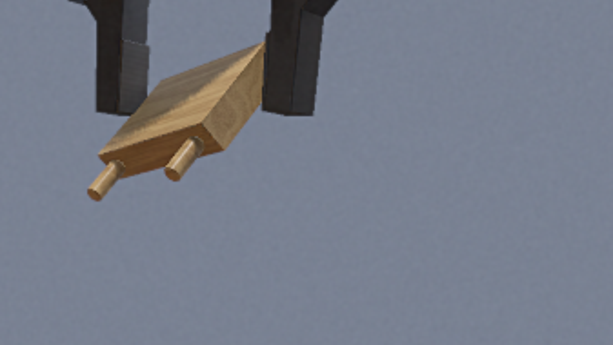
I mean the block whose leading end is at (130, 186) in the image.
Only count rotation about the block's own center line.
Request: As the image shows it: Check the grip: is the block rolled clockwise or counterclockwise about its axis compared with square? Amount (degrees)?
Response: 19 degrees counterclockwise
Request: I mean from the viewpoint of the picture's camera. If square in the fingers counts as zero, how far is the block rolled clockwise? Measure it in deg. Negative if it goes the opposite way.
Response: -19
